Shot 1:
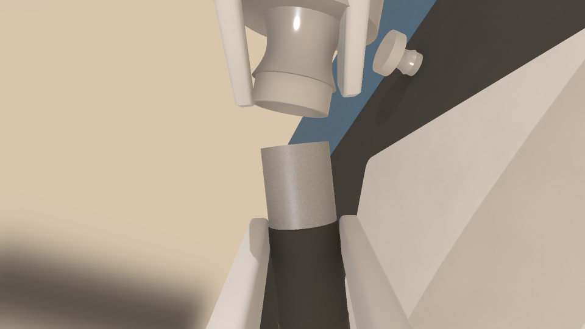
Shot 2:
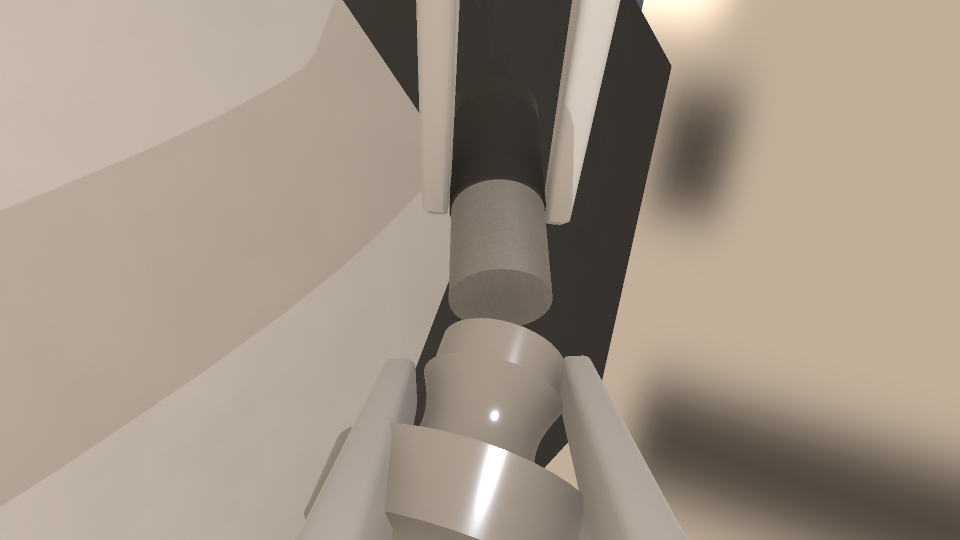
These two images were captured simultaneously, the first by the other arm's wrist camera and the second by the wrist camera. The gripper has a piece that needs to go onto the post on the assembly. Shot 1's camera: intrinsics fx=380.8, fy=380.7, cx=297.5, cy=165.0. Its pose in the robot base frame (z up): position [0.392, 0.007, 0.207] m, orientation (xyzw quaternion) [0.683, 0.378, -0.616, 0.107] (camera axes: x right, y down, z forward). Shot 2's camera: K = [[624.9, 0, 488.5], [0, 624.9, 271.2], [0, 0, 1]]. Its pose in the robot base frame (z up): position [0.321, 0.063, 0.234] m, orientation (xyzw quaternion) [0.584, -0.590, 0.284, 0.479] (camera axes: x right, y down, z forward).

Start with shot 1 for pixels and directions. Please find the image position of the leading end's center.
(289, 109)
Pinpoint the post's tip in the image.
(294, 145)
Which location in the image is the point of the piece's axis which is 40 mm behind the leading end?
(308, 6)
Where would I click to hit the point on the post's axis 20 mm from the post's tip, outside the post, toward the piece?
(288, 92)
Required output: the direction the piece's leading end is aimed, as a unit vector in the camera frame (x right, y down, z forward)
[-0.18, 0.98, 0.01]
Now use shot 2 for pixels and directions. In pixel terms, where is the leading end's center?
(503, 354)
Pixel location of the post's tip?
(500, 300)
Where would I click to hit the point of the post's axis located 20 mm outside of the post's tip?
(502, 373)
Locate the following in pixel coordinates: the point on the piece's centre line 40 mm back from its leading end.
(452, 524)
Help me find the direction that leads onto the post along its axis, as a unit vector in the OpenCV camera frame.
[-0.01, -0.79, 0.61]
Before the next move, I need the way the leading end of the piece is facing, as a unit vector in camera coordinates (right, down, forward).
[0.27, -0.77, 0.58]
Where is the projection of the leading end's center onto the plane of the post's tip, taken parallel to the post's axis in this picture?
(502, 305)
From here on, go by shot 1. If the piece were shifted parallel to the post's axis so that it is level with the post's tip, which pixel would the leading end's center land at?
(293, 145)
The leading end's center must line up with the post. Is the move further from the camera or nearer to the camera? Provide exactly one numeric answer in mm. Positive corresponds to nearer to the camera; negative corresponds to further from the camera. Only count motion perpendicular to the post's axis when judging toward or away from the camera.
2.3
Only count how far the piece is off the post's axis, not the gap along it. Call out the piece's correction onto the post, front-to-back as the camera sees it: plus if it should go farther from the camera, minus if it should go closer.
-2.3 mm
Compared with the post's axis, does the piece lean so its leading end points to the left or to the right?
Left
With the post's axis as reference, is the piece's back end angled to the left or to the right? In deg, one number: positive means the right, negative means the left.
16
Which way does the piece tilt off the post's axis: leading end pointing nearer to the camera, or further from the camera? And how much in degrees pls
Nearer, 1°
